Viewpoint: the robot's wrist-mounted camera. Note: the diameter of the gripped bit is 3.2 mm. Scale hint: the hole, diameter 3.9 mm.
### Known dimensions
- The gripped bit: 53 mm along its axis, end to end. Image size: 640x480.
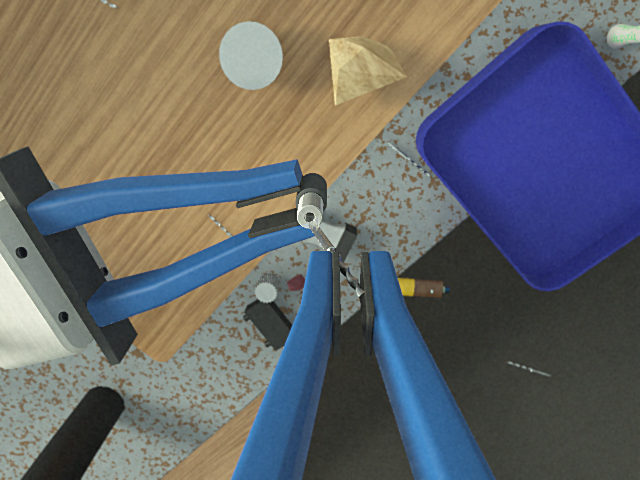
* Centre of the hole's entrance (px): x=309, y=217
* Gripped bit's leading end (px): x=312, y=224
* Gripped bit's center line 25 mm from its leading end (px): x=332, y=253
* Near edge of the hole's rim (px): x=310, y=212
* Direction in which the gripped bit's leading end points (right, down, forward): [-0.29, -0.41, 0.86]
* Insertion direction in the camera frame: [0.02, -0.44, 0.90]
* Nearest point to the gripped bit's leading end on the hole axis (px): x=309, y=220
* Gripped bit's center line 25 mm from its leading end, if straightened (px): x=309, y=255
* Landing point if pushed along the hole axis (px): x=312, y=221
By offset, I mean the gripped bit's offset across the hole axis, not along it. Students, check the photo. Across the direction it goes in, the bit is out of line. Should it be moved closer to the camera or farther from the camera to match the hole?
Closer
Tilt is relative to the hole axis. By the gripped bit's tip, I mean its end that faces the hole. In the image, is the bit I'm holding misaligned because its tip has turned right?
No
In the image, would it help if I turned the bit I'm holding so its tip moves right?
Yes
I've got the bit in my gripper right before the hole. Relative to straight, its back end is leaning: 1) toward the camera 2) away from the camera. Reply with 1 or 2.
1
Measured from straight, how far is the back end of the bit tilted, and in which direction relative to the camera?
2°, toward the camera
